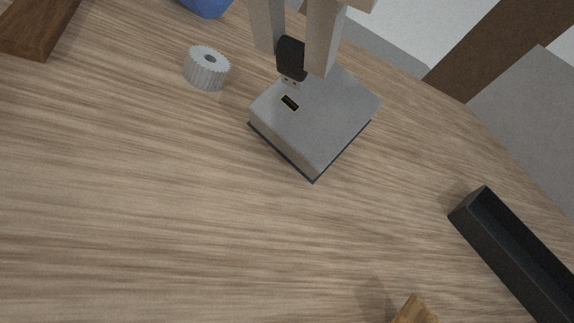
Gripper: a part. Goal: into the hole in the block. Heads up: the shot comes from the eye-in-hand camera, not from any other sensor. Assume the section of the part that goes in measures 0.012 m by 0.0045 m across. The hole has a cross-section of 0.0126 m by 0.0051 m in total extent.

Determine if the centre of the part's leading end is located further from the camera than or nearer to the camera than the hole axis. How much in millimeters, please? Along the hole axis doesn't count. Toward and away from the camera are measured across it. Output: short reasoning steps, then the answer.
Tip at [292, 83], hole at [290, 103]
Gap along the axis ≈ 21.6 mm
Pushed straight in, it lands at [289, 99]
Its miss has a component of 3.0 px further from the camera
Scale that way ≈ 1.43 px/mm
Offset = 3.0 / 1.43 = 2.1 mm
Answer: 2.1 mm further
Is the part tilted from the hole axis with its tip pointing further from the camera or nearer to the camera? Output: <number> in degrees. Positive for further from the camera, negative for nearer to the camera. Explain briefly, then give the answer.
If it were straight, the part would be seen about 28° from end-on
It's seen about 32° from end-on
Its rear end leans 32 - 28 = 4° further from the camera, so its tip points nearer to the camera
Answer: -4
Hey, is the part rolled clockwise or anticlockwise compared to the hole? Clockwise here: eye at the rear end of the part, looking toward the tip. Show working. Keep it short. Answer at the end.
Across its tip, its midline runs from [283, 79] to [301, 88]
Matched to the hole, that would run from [284, 77] to [300, 90]
So it's rolled about 13° anticlockwise
Answer: Anticlockwise
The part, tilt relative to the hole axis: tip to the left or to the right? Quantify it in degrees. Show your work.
Tip at [292, 83]
30 mm back along its center line: [292, 48]
If it were straight, that would be at [297, 52]
The difference has a component of 6.3 px to the left
At about 2.14 px/mm, that's 6.3 / 2.14 = 2.9 mm
Its rear end leans asin(2.9 / 30) = 6° that way, so its tip points to the right
Answer: 6 degrees right
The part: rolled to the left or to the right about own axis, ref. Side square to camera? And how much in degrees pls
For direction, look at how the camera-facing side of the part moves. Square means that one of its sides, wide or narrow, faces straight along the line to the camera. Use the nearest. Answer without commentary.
30 degrees left
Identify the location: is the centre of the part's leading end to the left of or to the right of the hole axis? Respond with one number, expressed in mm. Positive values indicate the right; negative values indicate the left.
-0.6
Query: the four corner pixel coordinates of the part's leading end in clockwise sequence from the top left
[285, 76], [303, 85], [299, 91], [281, 82]
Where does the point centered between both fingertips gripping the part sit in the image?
[294, 57]
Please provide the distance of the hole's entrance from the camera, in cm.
18.1 cm
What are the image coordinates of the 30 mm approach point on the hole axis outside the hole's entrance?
[294, 80]
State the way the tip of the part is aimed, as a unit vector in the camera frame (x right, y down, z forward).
[0.04, 0.26, 0.96]
